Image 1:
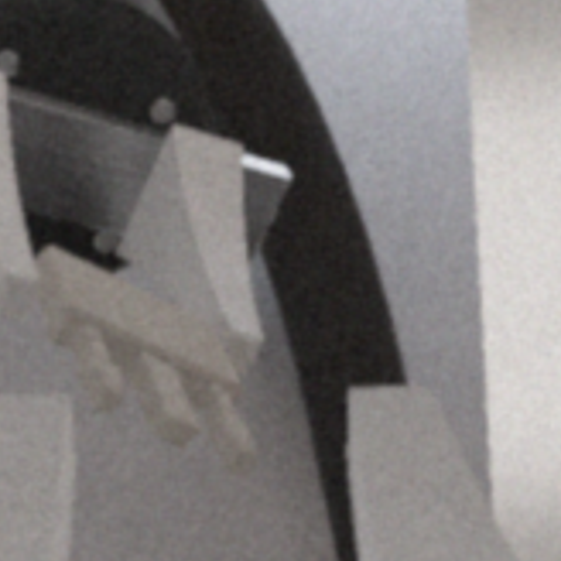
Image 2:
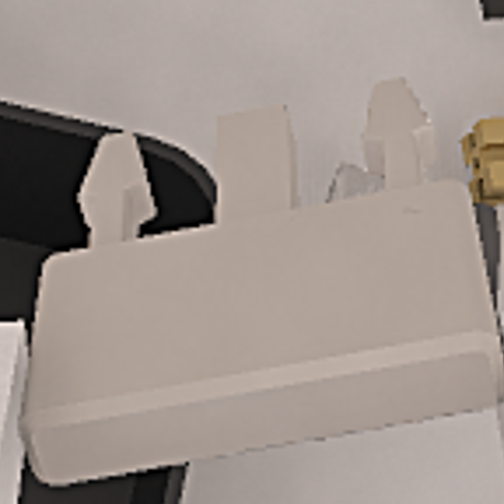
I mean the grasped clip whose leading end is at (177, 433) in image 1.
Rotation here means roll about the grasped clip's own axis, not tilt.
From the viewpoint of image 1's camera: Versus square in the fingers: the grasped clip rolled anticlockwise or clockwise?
clockwise
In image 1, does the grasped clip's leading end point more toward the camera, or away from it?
toward
